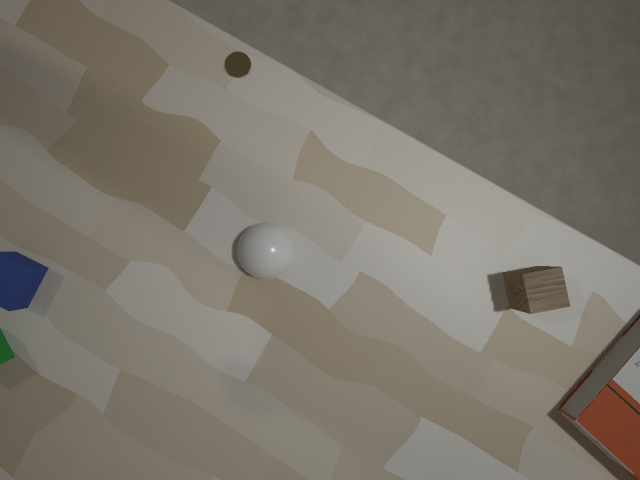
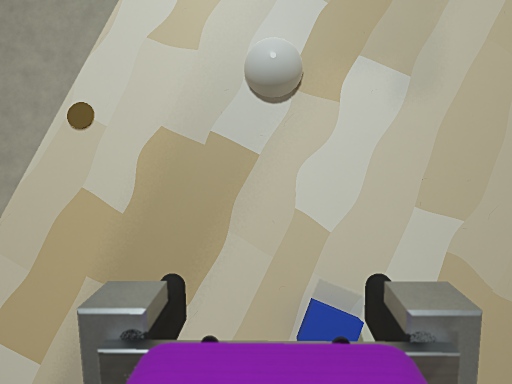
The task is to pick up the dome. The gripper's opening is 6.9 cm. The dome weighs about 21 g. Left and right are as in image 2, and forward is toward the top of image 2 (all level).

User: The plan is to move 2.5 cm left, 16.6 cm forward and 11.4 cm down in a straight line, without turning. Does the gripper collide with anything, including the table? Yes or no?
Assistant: No
